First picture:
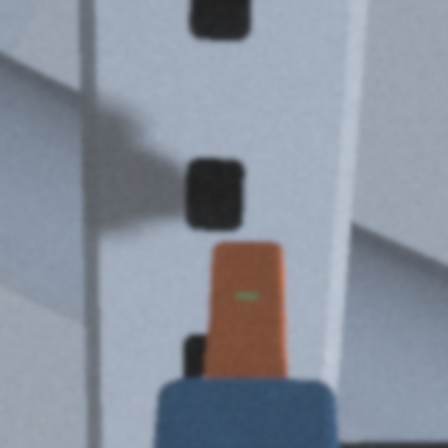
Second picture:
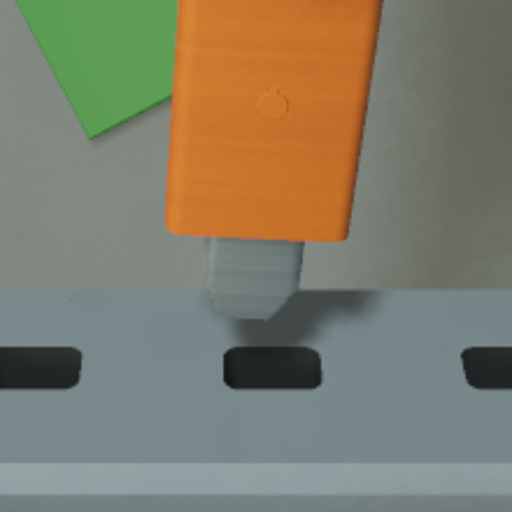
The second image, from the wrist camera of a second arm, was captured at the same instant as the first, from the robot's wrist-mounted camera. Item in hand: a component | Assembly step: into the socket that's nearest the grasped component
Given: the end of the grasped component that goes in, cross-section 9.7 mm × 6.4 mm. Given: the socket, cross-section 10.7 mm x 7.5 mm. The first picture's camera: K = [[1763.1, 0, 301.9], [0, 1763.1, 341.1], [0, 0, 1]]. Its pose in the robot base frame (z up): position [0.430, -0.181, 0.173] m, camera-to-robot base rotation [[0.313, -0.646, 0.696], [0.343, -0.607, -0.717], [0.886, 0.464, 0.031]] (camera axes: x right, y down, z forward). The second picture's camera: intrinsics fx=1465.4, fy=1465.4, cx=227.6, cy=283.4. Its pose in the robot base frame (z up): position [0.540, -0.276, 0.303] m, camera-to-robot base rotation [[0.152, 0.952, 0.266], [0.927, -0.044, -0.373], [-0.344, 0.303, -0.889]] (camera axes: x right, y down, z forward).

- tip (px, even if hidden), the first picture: (247, 264)
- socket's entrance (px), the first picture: (215, 195)
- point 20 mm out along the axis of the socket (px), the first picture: (214, 281)
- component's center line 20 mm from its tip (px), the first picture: (247, 348)
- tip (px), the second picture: (246, 308)
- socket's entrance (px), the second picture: (272, 368)
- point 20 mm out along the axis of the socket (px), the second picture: (277, 213)
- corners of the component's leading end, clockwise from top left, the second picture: (219, 297), (270, 299), (273, 319), (220, 317)
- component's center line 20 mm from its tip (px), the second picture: (264, 137)
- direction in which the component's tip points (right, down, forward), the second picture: [-0.08, 0.82, 0.57]
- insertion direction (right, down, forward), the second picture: [-0.01, 0.81, 0.58]
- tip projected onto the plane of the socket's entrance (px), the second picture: (244, 391)
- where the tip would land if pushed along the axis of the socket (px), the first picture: (246, 217)
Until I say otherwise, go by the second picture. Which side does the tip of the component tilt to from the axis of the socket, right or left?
left
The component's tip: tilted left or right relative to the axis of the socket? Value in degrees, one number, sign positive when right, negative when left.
-4
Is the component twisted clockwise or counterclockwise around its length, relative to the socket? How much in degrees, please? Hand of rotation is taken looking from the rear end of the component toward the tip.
2 deg counterclockwise
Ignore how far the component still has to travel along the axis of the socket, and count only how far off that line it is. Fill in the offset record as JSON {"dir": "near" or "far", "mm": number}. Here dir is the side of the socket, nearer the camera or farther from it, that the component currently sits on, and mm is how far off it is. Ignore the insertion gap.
{"dir": "near", "mm": 4}
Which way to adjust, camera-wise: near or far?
Far.
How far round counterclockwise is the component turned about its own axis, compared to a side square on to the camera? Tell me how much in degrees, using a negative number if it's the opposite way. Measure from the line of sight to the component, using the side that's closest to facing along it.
6
